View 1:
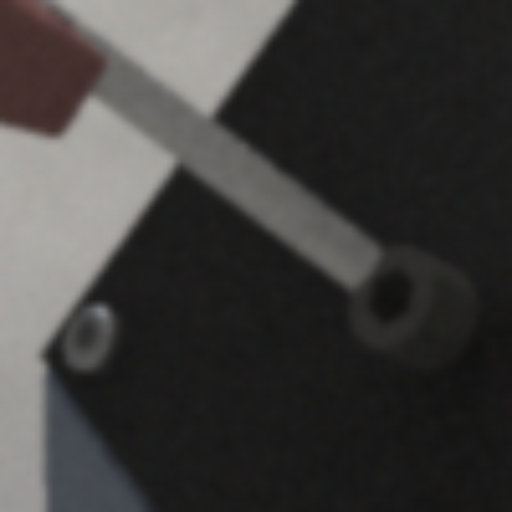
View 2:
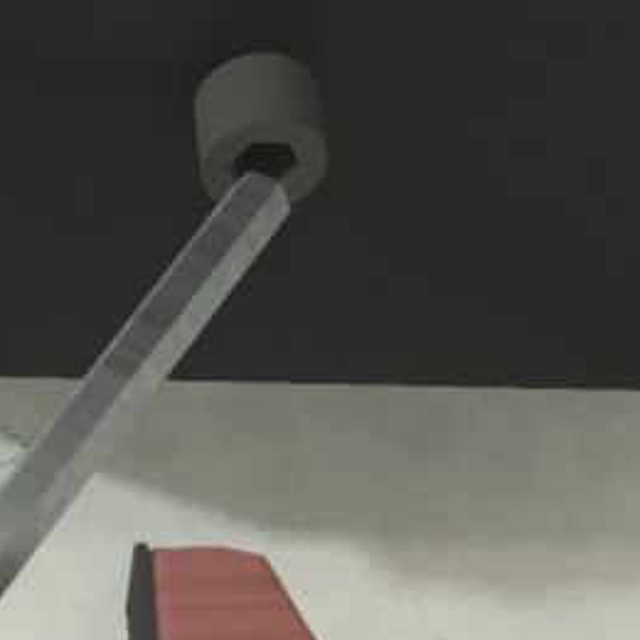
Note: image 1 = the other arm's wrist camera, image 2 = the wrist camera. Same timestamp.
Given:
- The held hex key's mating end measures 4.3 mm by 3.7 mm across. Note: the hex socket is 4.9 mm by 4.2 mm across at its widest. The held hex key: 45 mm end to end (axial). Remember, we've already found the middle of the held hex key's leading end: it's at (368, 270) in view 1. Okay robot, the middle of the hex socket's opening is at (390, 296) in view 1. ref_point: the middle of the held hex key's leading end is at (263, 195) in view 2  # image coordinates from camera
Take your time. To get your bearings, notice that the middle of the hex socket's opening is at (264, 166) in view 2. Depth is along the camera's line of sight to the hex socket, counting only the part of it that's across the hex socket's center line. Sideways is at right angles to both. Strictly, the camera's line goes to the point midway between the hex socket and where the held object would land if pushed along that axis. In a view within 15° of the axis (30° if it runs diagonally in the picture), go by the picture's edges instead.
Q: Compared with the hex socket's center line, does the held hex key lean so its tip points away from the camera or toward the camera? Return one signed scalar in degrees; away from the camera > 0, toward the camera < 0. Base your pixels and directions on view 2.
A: 11
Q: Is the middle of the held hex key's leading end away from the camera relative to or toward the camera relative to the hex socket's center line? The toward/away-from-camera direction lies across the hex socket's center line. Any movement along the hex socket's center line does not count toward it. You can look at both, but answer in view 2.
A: toward
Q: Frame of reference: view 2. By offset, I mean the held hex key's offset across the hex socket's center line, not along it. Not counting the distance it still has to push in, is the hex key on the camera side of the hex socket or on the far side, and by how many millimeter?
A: On the camera side, 1 mm.
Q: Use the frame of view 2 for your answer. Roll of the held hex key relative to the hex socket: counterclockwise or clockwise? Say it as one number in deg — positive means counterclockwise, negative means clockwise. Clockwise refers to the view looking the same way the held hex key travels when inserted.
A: 4
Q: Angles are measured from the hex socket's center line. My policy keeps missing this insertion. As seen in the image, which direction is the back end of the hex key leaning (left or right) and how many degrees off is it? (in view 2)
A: Left, 31 degrees
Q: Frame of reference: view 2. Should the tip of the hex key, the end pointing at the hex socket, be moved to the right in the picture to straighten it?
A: No
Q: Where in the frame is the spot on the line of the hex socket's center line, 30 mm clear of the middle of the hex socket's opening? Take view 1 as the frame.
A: (139, 163)
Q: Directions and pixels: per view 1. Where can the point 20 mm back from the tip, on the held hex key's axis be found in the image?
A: (163, 116)
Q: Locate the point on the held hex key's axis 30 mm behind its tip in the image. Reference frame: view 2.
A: (28, 503)
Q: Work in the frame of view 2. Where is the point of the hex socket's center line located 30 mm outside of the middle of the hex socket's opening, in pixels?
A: (314, 539)
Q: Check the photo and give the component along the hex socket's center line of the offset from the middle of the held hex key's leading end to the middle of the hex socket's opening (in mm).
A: 3 mm
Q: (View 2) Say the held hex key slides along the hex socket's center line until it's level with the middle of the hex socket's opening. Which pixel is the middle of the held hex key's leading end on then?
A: (258, 157)
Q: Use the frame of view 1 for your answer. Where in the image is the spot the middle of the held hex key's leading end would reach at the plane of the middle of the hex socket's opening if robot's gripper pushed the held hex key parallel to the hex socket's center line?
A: (393, 284)
